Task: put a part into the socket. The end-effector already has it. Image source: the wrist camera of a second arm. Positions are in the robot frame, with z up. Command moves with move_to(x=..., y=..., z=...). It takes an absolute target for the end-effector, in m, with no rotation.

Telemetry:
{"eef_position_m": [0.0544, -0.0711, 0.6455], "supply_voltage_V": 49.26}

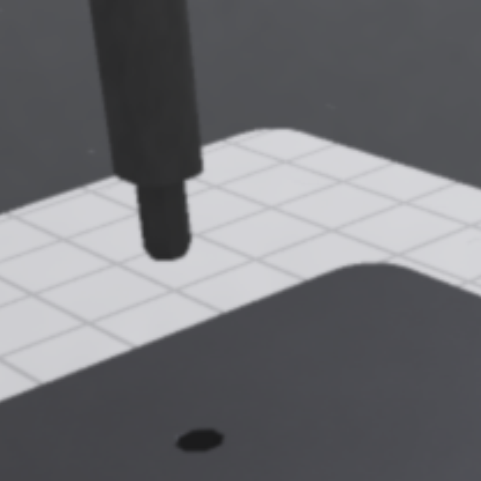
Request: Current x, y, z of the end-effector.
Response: [0.0544, -0.0711, 0.6455]
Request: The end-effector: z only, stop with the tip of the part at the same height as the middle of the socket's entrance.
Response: move_to(x=0.0544, y=-0.0711, z=0.6238)
